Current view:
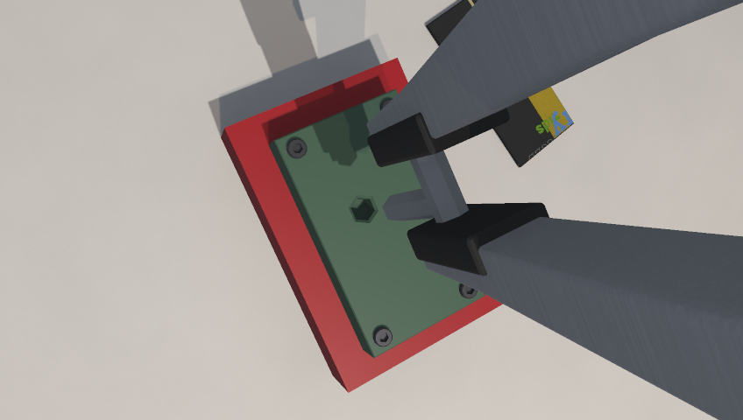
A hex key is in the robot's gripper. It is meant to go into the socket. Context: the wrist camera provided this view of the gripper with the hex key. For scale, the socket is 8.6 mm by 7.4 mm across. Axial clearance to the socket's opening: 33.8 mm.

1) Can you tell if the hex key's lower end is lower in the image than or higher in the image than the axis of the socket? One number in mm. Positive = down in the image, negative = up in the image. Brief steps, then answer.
Tip at (394, 208), socket at (363, 209)
Gap along the axis ≈ 33.8 mm
Pushed straight in, it lands at (361, 210)
Its miss has a component of 1.4 px down in the image
Scale that way ≈ 2.95 px/mm
Offset = 1.4 / 2.95 = 0.5 mm
Answer: 0.5

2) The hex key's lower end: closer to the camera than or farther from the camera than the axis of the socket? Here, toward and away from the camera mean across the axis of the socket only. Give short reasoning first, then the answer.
Tip at (394, 208), socket at (363, 209)
Gap along the axis ≈ 33.8 mm
Pushed straight in, it lands at (361, 210)
Its miss has a component of 1.9 px closer to the camera
Scale that way ≈ 2.84 px/mm
Offset = 1.9 / 2.84 = 0.7 mm
Answer: closer
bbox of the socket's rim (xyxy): [352, 197, 375, 220]
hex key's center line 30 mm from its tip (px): (437, 201)
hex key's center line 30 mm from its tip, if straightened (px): (437, 205)
